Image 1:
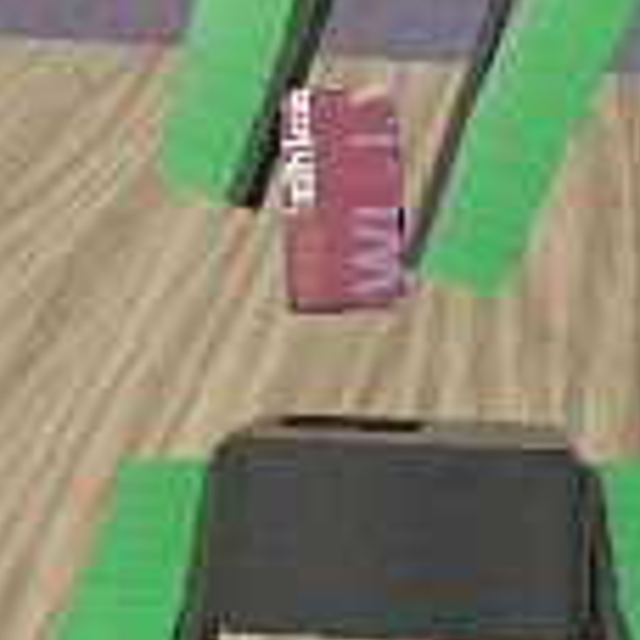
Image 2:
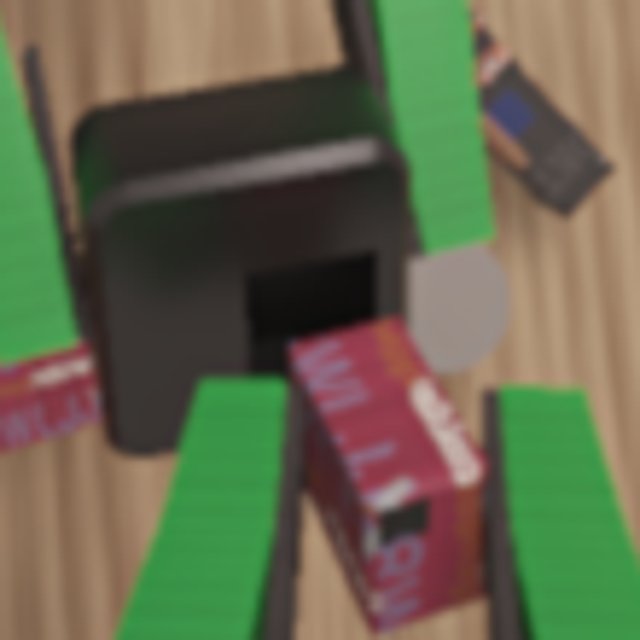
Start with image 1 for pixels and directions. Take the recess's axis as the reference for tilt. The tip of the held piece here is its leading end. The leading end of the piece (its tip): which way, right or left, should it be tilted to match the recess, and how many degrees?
Left, 5°
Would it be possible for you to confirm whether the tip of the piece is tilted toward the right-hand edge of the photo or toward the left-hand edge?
It is tilted toward the right-hand edge.
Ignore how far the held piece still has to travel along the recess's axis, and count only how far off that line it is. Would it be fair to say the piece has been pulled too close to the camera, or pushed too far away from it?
pulled
